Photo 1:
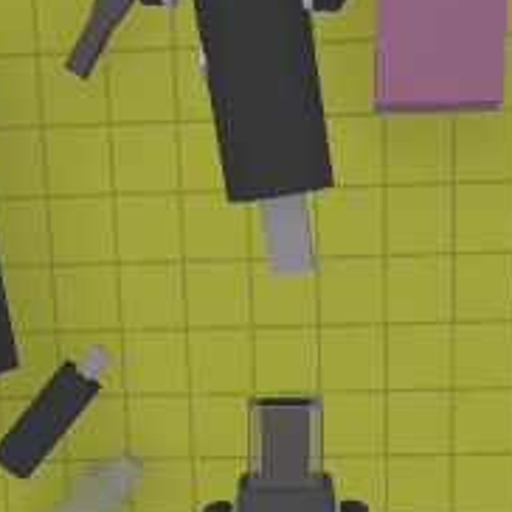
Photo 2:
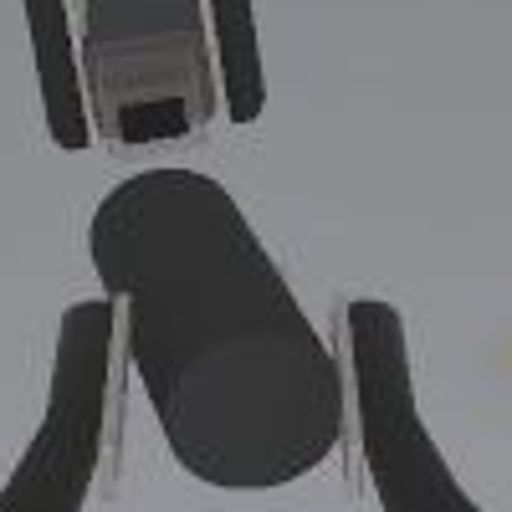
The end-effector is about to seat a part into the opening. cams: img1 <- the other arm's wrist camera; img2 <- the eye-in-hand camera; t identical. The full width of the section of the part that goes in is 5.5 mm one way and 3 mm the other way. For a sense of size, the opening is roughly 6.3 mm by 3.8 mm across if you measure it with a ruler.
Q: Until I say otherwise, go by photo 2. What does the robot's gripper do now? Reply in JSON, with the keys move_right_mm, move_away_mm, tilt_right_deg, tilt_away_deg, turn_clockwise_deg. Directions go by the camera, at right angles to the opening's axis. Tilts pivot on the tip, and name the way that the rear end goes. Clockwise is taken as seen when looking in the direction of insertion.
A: {"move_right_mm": 1.1, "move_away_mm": -1.5, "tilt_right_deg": -9, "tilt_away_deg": 2, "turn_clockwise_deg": -9}
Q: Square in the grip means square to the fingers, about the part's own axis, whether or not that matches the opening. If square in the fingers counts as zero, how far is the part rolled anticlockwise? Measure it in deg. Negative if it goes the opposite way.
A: 0
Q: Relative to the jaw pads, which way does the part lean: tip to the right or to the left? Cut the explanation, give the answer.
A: left
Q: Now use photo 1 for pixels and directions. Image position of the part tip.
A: [293, 271]
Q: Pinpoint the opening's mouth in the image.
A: [284, 402]
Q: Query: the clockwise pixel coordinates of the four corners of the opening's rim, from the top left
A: [260, 399], [308, 399], [309, 405], [260, 405]
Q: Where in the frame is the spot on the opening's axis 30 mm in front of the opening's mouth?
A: [282, 162]
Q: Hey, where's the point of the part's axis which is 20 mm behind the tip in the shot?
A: [267, 106]
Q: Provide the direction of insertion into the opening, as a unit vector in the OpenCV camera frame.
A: [0.01, 0.95, 0.32]
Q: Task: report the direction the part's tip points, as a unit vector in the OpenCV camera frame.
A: [0.16, 0.93, 0.33]
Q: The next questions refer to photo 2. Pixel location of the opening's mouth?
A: [153, 120]
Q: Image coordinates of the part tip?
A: [146, 199]
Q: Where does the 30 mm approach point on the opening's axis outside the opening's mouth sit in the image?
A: [162, 240]
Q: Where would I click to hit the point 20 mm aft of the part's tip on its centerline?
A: [188, 278]
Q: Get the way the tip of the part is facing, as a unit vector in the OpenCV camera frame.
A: [-0.24, -0.40, 0.89]
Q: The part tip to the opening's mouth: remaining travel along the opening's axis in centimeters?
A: 1.7 cm
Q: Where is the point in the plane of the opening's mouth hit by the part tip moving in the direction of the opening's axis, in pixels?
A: [142, 136]
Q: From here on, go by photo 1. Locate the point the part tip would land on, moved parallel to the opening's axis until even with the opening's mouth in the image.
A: [294, 400]
